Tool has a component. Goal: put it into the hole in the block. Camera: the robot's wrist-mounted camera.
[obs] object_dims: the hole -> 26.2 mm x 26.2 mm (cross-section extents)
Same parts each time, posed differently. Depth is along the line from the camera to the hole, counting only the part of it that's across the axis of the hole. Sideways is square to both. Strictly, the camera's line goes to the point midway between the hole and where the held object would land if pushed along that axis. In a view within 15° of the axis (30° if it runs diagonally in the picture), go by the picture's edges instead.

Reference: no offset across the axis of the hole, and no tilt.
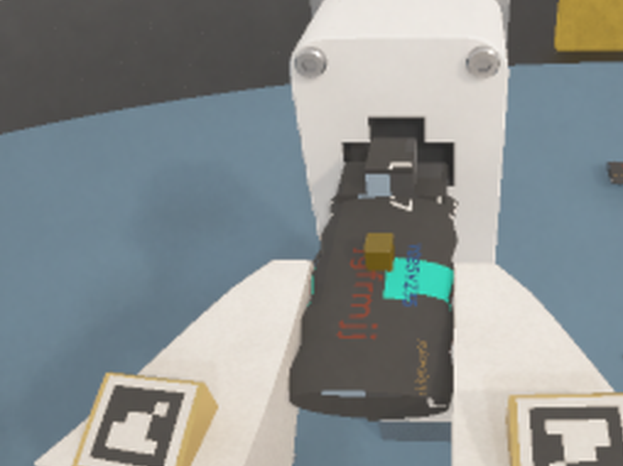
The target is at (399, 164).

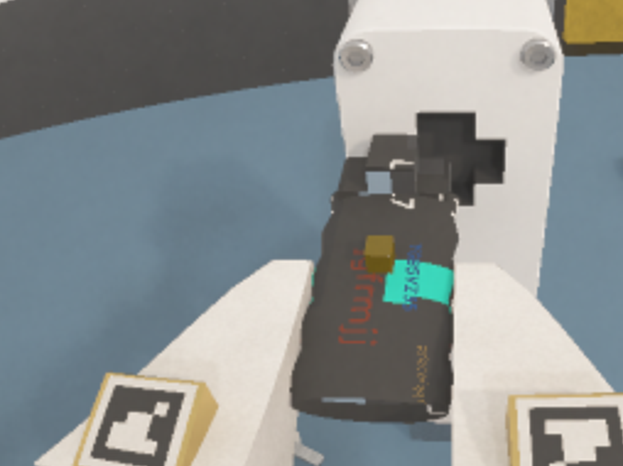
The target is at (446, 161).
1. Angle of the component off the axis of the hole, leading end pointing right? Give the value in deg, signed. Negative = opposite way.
0
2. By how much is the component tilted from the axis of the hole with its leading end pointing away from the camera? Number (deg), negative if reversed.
-3
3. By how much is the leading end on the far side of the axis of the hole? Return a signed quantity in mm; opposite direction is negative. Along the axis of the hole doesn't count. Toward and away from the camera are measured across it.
+2.8
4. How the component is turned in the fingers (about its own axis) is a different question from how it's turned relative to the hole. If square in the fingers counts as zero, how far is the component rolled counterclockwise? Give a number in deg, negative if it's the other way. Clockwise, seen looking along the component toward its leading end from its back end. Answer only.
0

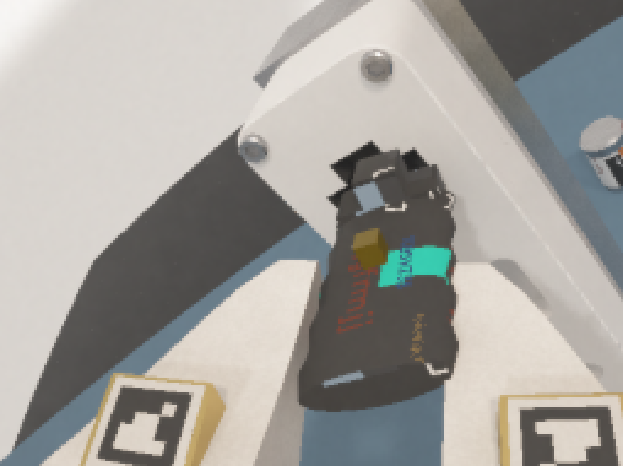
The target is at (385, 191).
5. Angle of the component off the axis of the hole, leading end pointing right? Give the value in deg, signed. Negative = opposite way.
0
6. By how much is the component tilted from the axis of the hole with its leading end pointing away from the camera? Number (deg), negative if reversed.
+8
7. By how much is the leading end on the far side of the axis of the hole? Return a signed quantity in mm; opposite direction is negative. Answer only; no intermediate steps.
-1.4
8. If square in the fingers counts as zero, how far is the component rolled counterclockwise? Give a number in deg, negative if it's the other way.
+19

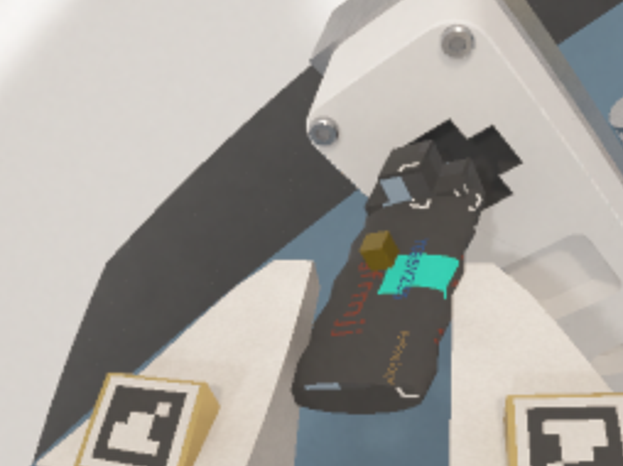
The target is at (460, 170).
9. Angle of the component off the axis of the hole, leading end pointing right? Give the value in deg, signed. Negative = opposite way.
+11
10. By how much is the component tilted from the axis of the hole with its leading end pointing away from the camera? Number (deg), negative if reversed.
+2
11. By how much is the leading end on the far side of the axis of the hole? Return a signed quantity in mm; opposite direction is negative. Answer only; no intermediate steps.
+1.1
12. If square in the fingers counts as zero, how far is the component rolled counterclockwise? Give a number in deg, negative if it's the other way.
+21

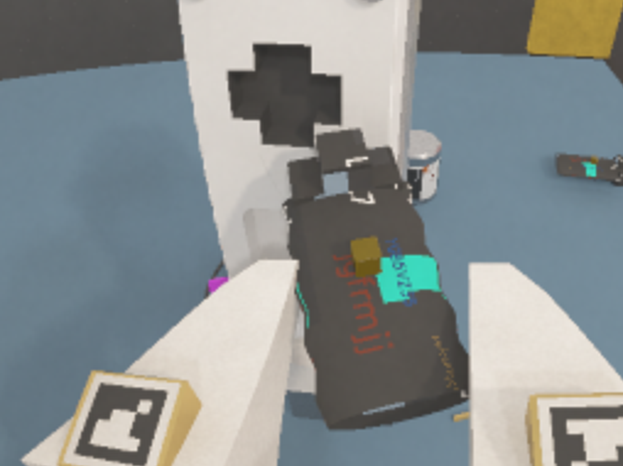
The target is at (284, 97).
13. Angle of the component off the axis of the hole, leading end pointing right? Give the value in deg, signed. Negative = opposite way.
-20
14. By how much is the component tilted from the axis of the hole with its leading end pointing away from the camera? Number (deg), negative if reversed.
0
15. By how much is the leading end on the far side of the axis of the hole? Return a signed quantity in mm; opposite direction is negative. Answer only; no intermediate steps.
+8.0
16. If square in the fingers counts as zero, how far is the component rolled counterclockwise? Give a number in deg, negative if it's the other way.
-5

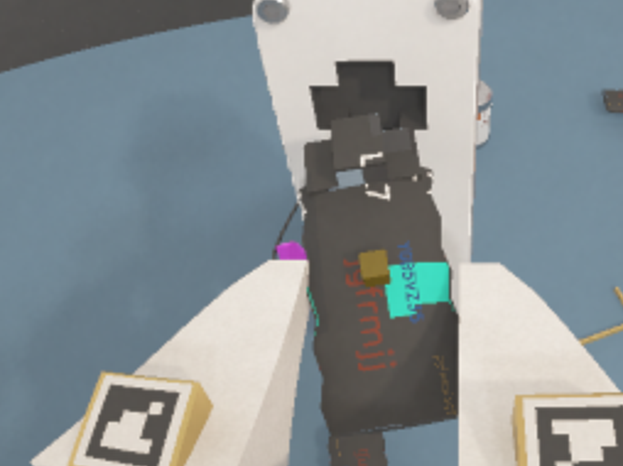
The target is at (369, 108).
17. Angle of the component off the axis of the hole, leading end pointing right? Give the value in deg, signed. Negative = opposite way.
-15
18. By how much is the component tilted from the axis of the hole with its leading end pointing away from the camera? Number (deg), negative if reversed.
-12
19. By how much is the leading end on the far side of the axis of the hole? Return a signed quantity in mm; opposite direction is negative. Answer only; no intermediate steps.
+0.3
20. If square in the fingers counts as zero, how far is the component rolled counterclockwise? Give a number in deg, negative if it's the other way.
-2
